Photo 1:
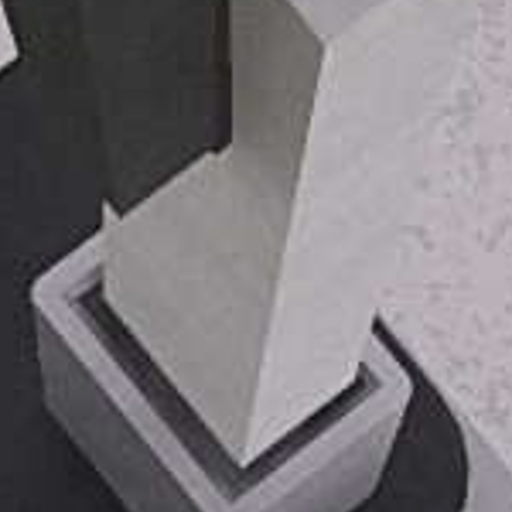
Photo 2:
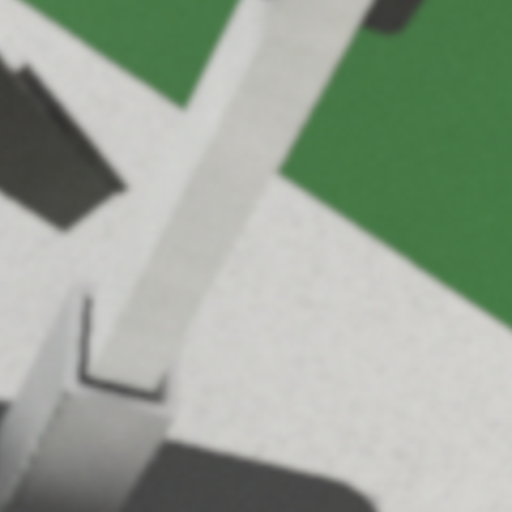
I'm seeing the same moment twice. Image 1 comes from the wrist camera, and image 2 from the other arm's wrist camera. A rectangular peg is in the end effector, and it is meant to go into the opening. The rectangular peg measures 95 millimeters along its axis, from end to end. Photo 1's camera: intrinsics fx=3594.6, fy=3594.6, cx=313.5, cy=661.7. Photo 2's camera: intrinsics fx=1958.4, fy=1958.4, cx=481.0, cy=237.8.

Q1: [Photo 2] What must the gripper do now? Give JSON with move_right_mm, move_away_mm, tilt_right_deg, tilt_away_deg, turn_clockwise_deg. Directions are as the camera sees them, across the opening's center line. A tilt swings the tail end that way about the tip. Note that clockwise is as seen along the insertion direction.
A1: {"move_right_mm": 0.4, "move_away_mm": -0.2, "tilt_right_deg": 0, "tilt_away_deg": 0, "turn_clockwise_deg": 0}
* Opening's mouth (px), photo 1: (222, 339)
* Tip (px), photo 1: (228, 339)
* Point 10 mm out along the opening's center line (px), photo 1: (225, 306)
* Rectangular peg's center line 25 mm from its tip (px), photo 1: (242, 249)
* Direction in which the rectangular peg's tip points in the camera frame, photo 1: [-0.06, 0.13, 0.99]
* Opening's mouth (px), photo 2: (124, 346)
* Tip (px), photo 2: (123, 343)
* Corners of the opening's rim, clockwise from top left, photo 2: (88, 293), (165, 313), (162, 401), (81, 381)
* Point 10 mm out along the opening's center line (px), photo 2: (149, 301)
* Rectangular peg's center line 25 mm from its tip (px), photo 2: (185, 226)
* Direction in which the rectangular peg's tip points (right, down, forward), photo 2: [-0.44, 0.66, 0.60]
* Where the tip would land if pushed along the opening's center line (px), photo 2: (122, 344)
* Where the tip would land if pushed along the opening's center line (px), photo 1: (228, 340)

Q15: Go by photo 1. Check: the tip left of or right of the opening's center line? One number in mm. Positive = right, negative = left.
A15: +0.4
